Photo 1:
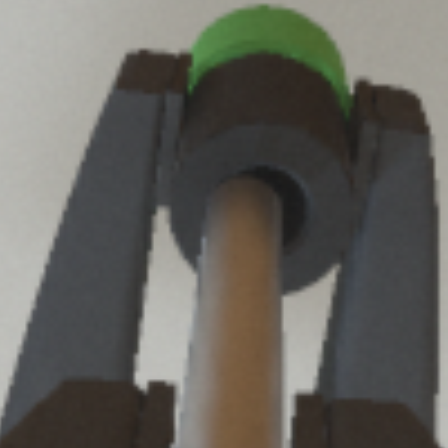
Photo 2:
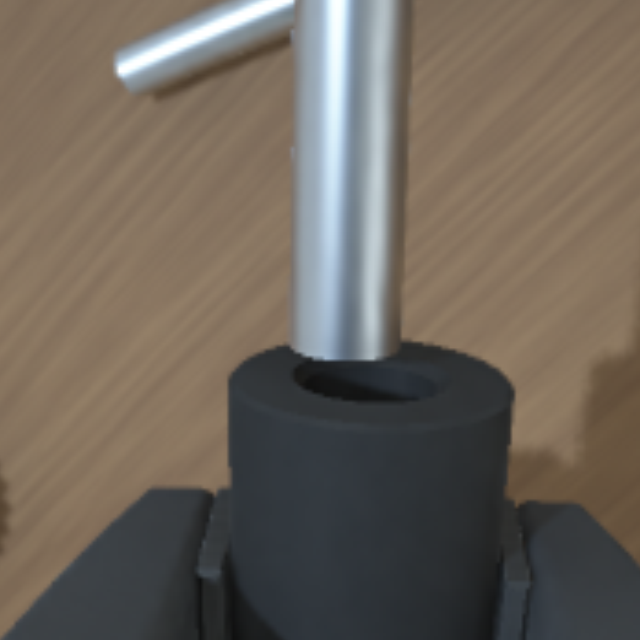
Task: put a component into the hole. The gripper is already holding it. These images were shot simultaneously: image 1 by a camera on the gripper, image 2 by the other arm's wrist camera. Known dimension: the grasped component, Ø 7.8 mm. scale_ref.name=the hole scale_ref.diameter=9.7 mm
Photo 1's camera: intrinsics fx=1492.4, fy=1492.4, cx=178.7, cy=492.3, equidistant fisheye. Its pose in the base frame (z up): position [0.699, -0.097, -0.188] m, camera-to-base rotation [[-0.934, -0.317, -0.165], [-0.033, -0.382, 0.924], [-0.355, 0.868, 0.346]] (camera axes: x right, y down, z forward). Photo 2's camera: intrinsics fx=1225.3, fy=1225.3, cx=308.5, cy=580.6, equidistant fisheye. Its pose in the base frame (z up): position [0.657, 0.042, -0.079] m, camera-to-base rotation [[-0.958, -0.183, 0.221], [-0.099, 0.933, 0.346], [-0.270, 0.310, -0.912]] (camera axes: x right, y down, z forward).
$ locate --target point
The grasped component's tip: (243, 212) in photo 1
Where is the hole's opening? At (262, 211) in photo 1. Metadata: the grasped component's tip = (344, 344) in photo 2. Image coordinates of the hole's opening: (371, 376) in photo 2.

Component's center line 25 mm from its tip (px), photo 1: (238, 302)
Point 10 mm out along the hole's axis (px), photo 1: (261, 243)
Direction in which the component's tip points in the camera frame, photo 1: [0.06, -0.49, 0.87]
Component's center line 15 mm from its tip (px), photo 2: (350, 131)
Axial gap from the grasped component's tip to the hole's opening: 2.2 mm
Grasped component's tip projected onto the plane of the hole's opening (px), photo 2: (343, 373)
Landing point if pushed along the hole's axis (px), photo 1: (244, 205)
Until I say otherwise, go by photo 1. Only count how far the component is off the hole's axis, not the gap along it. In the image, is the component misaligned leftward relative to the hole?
Yes
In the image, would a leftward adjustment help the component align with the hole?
No
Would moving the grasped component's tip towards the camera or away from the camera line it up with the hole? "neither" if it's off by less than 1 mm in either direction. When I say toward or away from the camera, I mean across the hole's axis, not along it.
neither
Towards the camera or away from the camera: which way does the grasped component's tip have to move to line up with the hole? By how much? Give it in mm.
0.6 mm away
